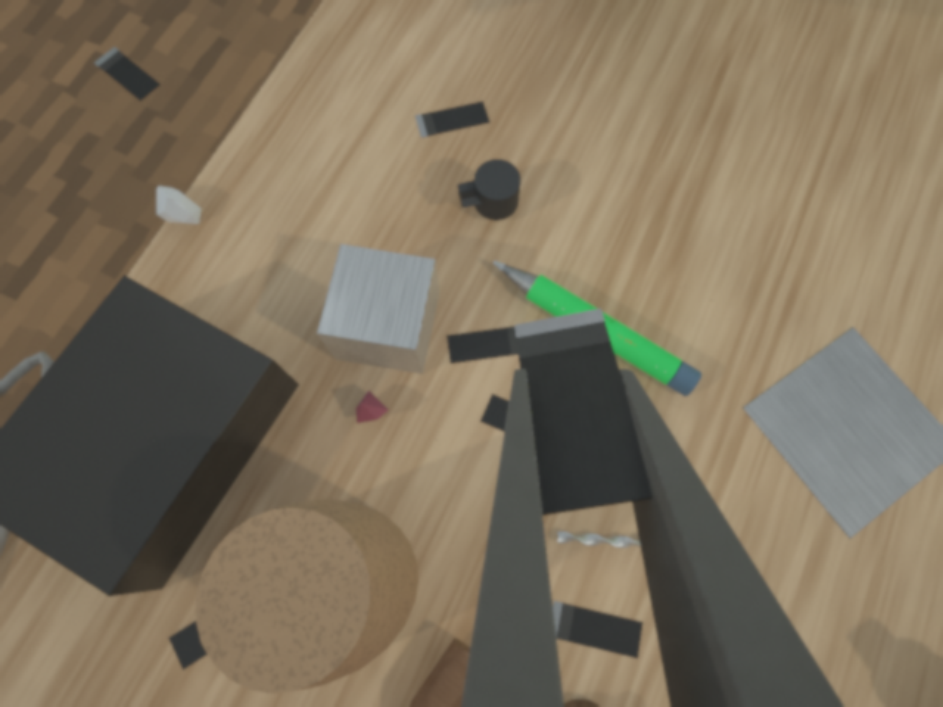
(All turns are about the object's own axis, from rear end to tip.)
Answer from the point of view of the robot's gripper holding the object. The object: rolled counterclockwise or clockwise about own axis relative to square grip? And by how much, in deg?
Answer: Counterclockwise, 12 deg
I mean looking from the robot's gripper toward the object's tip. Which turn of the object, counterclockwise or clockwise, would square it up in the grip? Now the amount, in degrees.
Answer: Clockwise, 12 deg
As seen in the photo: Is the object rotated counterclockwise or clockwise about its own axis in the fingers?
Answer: Counterclockwise
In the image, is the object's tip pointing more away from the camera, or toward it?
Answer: Away
